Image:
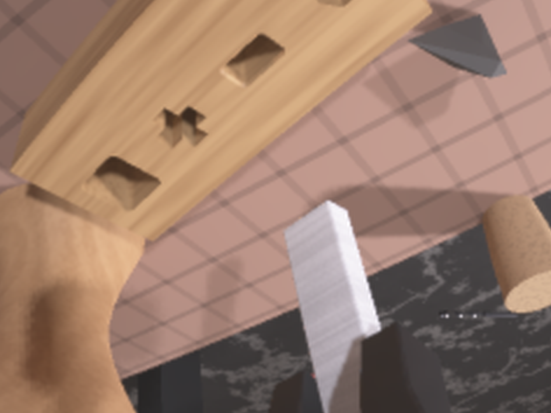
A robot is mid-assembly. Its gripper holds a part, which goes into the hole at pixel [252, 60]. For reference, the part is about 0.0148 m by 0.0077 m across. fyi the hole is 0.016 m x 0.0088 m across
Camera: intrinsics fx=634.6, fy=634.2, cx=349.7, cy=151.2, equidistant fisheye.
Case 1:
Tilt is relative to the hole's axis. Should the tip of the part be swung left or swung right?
It should be swung right.
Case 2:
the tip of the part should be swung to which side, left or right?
right
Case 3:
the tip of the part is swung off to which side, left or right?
left
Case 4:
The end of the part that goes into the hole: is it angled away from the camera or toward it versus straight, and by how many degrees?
Toward the camera, 4°
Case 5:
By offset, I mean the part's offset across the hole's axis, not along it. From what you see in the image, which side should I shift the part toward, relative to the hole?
The left
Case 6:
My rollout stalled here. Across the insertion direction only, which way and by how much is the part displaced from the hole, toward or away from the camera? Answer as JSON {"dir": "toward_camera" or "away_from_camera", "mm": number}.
{"dir": "away_from_camera", "mm": 17}
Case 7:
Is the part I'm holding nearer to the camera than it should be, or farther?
It's farther than it should be.
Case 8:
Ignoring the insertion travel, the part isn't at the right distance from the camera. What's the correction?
Bring it closer to the camera.
